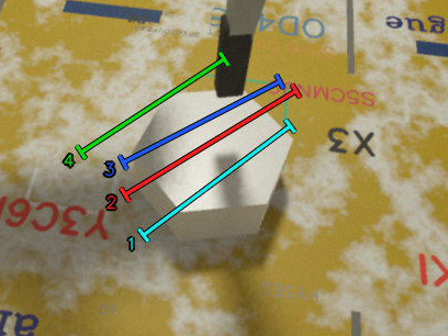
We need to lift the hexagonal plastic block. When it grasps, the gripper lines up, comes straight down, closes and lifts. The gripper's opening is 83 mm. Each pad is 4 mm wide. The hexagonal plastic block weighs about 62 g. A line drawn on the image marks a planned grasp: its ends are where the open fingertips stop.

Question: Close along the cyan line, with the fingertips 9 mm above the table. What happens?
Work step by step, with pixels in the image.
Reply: Open fingertips: (143, 235) and (290, 126)
Way in: clear.
The fingers overlap it by 17 mm from their tips.
Width at the pads: 55 mm
Once gripped, the pads press on it head-on.
Weight: about 62 g
Center of mass: (211, 163), 6 mm horizontally from the middle of where it's gripped
The pads can hold that.
Answer: It's held firmly, and lifts cleanly.
